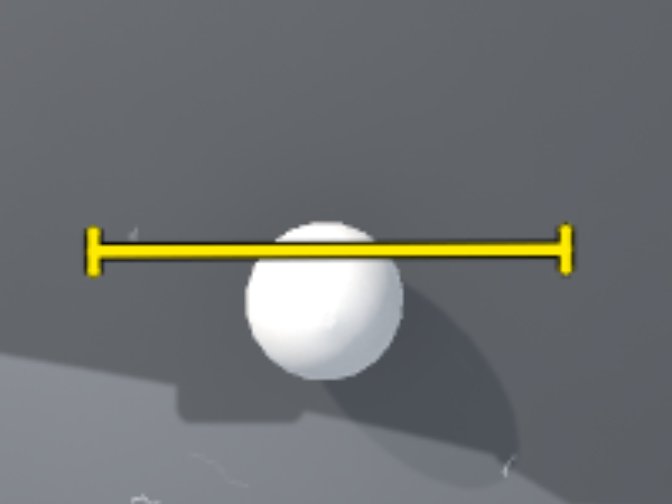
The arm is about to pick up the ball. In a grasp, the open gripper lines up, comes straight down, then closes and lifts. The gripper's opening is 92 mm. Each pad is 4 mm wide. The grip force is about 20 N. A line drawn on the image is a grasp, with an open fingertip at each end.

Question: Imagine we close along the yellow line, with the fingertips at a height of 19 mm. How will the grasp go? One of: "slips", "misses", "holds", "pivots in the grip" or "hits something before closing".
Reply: slips
